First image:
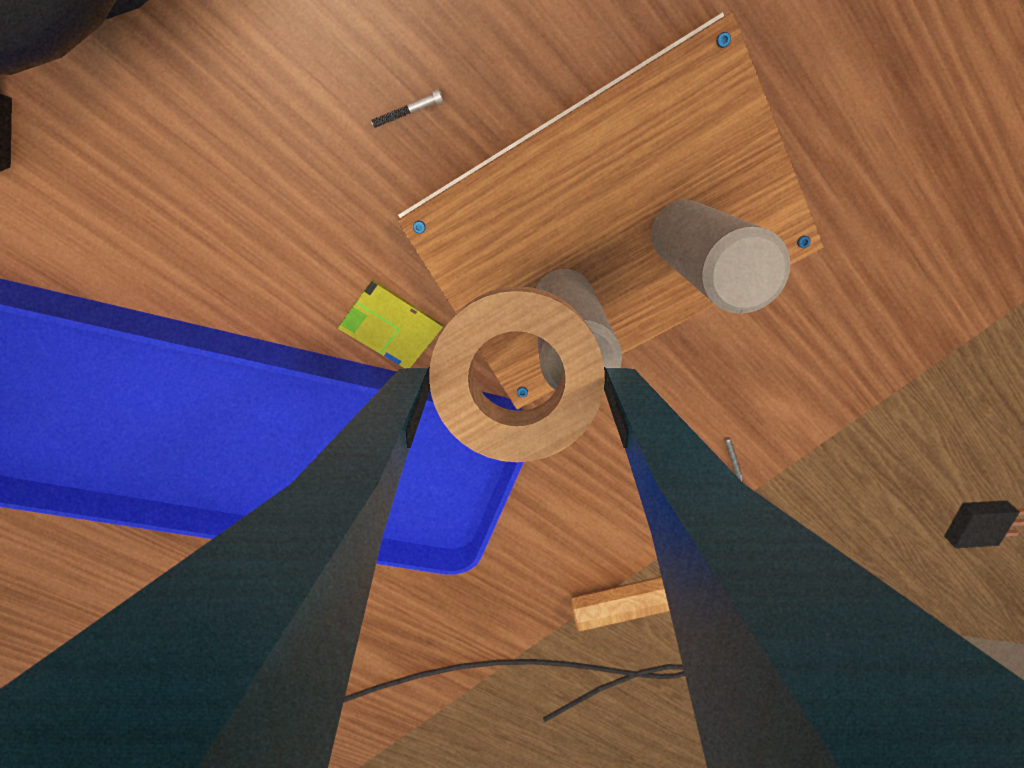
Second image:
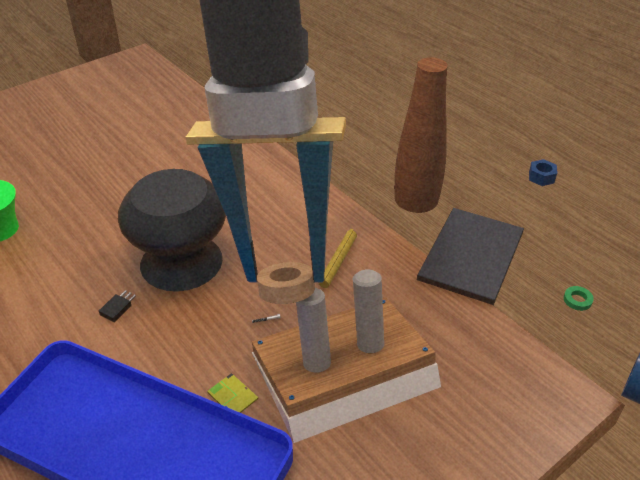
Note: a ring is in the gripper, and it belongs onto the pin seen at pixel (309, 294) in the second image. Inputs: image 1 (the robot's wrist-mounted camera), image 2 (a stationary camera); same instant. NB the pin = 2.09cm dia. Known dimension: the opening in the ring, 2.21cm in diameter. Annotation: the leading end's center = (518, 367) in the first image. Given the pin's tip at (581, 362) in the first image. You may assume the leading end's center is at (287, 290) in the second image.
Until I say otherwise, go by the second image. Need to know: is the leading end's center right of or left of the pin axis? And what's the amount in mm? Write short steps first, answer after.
Leading end at (287, 290), pin at (309, 294)
Gap along the axis ≈ 3.0 mm
Pushed straight on, it lands at (287, 294)
Its miss has a component of 22.1 px left
Scale that way ≈ 1.42 px/mm
Offset = 22.1 / 1.42 = 15.6 mm
So: Left, 15.6 mm
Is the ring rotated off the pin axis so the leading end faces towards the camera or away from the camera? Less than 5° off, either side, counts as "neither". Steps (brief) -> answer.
If it were straight, the ring would be seen about 55° from end-on
It's seen about 63° from end-on
Its rear end leans 63 - 55 = 8° away from the camera, so its leading end points towards the camera
So: Towards
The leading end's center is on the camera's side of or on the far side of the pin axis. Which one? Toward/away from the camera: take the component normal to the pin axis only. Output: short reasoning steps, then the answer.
The second image: leading end at (287, 290), pin at (309, 294)
The first image: leading end at (518, 367), pin at (581, 362)
Let g be the gap along the axis, d the offset away from the second image's camera, and s the offset to the right in the second image
s ≈ -15.6 mm
In the second image it looks 4.2 mm out along the axis: 0.81 g + 0.58 d + 0.01 s = 4.2
In the first image it looks -3.0 mm out along the axis: 0.36 g - 0.93 d + 0.07 s = -3.0
Solving: g = 3.1 mm, d = 3.2 mm
So: Far side
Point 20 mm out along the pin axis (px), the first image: (590, 393)
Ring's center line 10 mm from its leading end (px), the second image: (285, 278)
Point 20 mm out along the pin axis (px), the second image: (307, 270)
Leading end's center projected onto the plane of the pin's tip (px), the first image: (518, 363)
